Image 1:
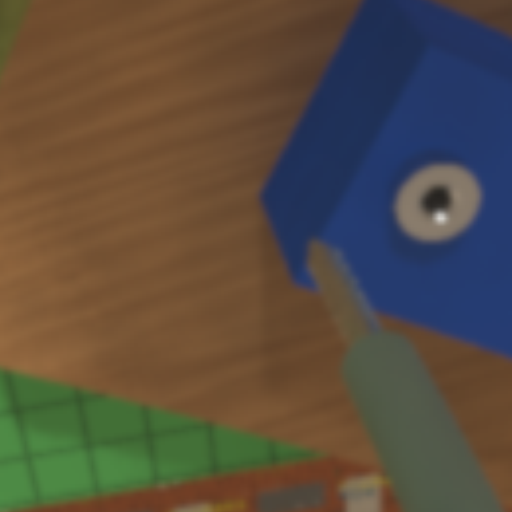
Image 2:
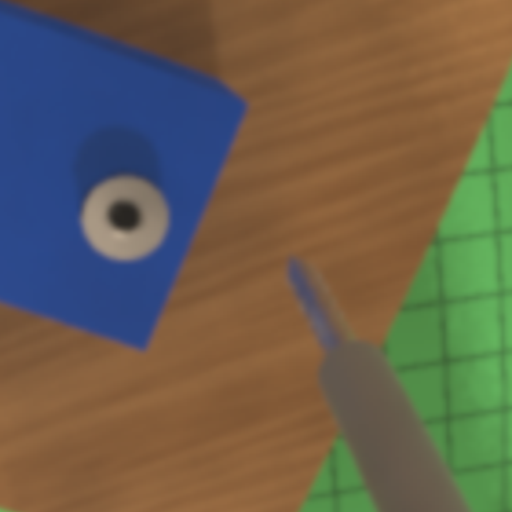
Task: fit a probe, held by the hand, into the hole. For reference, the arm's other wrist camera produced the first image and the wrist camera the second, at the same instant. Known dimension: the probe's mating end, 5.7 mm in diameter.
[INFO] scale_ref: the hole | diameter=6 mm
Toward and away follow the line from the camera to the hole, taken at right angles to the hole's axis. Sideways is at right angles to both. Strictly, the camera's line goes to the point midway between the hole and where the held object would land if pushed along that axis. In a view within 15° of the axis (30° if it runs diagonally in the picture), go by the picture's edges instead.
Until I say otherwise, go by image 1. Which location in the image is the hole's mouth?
(438, 203)
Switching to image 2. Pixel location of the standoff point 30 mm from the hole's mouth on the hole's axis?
(142, 264)
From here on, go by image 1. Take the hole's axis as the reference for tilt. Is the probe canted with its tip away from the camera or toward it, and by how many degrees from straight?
Tip away from the camera, 8°
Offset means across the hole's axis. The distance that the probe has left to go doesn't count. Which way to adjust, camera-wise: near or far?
Far.
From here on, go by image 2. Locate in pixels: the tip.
(291, 255)
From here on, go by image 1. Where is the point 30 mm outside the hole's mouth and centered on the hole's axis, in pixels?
(494, 299)
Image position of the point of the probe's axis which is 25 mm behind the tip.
(350, 310)
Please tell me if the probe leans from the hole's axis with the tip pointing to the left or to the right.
Left
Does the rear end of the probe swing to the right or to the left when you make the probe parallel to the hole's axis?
Left
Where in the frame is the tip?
(312, 239)
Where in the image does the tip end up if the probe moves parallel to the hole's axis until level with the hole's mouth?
(290, 190)
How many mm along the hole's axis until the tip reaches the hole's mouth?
16.1 mm
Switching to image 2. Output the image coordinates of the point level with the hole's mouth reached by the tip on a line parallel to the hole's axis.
(272, 231)
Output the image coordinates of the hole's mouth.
(125, 218)
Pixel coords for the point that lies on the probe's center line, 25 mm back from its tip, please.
(326, 321)
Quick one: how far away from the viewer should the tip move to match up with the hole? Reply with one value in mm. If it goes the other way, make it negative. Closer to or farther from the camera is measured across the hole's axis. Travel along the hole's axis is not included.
-16.4
